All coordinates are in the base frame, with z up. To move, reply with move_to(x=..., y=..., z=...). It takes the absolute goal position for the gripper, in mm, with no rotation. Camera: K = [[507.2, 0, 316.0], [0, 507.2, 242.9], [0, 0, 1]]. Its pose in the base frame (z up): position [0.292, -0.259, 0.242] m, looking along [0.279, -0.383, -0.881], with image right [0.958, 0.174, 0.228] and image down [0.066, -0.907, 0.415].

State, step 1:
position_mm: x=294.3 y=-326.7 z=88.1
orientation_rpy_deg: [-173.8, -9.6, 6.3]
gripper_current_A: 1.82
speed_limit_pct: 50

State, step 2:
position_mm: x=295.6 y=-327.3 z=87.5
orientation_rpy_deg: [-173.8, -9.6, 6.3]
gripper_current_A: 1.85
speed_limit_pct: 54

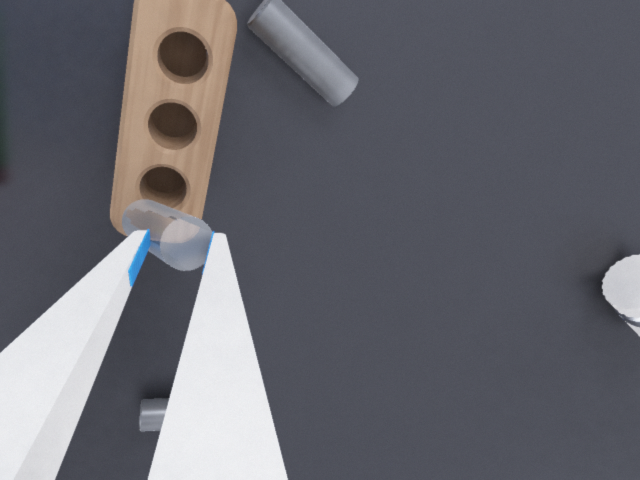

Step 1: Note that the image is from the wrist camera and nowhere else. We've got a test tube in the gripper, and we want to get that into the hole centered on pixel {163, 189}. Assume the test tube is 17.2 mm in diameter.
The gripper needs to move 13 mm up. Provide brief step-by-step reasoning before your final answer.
Now at x=295.6 y=-327.3 z=87.5
Move by x=0.0 y=0.0 z=13.0
x: 295.6 + 0.0 = 295.6
y: -327.3 + 0.0 = -327.3
z: 87.5 + 13.0 = 100.5
Final answer: move_to(x=295.6, y=-327.3, z=100.5)
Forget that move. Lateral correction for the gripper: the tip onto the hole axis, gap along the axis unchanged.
move_to(x=302.0, y=-315.8, z=87.5)
